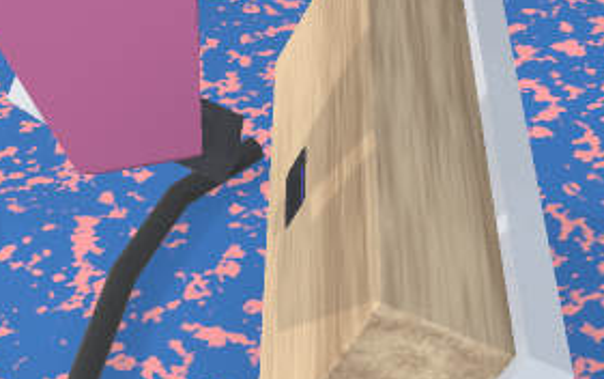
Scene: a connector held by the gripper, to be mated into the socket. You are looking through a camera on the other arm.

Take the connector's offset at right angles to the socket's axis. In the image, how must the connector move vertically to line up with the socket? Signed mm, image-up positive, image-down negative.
-1.6 mm
